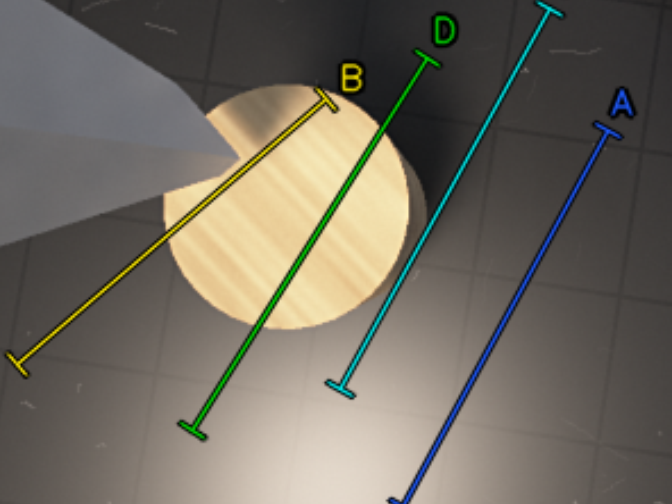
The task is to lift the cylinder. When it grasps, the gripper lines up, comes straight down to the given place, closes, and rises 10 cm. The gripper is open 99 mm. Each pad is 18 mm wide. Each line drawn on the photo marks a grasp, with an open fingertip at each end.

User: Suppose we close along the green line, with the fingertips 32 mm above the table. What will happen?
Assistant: It's held firmly, and lifts cleanly.
